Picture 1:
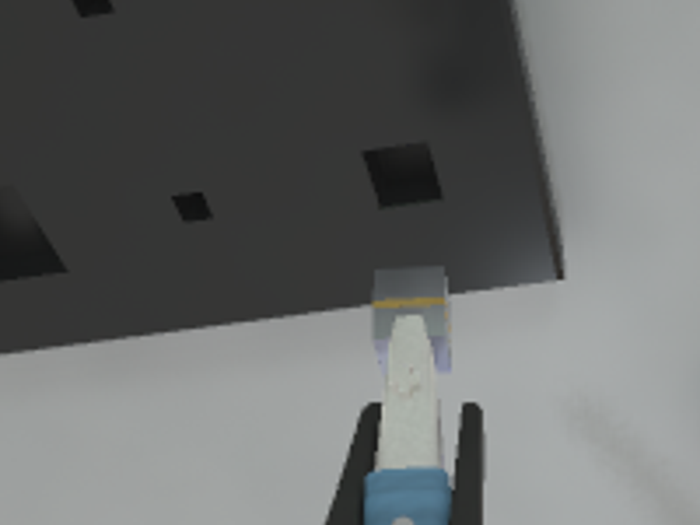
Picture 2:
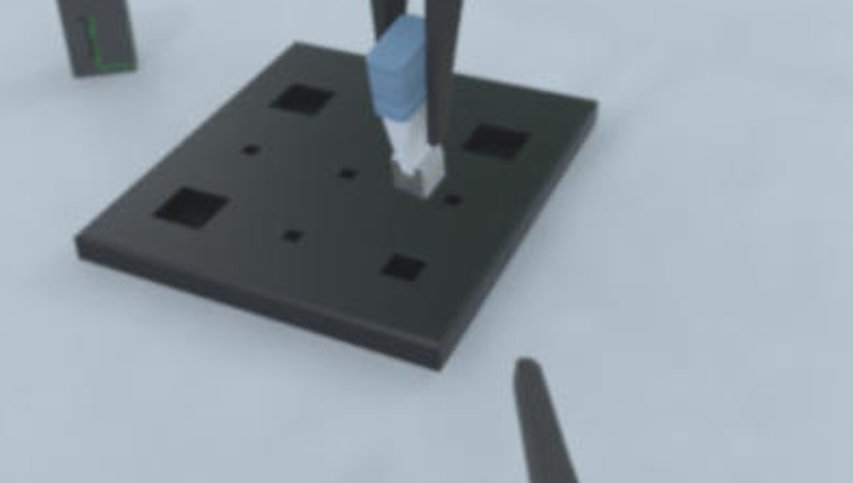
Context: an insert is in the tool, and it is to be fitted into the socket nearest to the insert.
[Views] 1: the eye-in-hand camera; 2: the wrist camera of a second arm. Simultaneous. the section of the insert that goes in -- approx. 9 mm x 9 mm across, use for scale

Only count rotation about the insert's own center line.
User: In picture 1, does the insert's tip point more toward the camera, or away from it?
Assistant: Away

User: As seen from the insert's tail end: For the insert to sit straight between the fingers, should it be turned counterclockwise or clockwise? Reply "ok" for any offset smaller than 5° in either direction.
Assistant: ok
